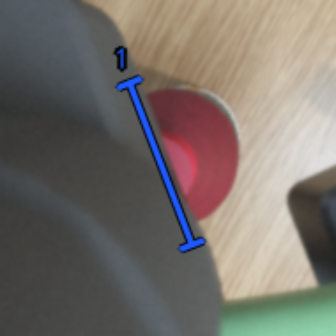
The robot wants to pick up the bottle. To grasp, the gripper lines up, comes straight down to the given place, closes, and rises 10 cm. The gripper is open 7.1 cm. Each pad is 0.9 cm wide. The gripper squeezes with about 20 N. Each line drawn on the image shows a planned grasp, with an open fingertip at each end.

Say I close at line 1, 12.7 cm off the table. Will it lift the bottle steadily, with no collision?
Yes.
